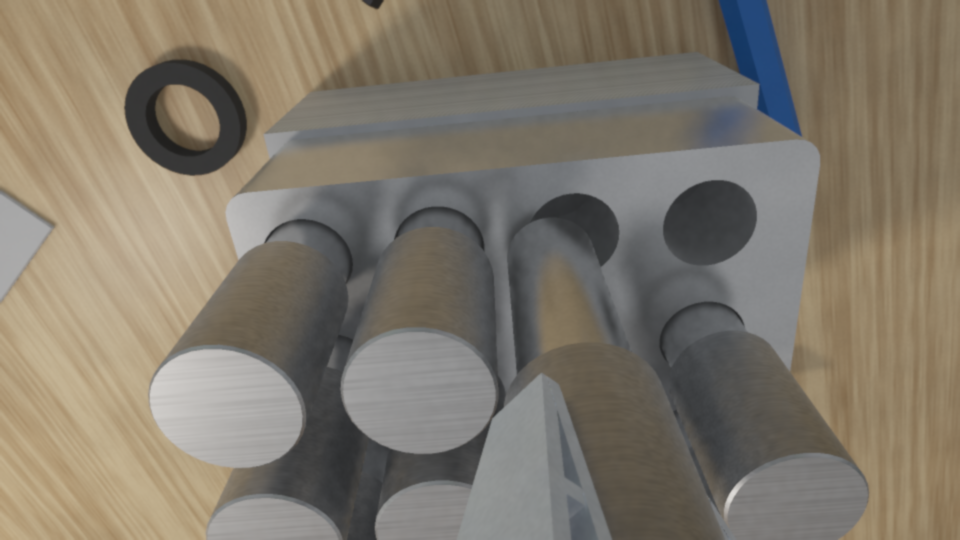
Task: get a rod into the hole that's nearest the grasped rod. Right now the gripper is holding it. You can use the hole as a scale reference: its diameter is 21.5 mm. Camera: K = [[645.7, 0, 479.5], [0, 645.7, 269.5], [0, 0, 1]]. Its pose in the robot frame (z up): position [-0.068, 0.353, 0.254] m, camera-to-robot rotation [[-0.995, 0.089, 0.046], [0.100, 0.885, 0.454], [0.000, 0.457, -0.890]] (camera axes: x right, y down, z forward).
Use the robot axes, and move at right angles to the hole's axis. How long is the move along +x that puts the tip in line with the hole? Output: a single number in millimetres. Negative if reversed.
-5.7
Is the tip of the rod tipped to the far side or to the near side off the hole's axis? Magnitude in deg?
0 degrees
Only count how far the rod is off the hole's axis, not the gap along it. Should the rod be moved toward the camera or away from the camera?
toward the camera
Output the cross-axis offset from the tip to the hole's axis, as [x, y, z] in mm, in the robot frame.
[-5.7, -3.6, 0.0]
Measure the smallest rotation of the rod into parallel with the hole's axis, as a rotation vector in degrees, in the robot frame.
[0, 0, 0]
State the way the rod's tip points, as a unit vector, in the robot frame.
[0.00, 0.00, -1.00]
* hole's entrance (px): (573, 236)
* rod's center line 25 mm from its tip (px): (562, 313)
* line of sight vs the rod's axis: 27 degrees
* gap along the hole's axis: 2.7 mm
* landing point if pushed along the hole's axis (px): (549, 252)
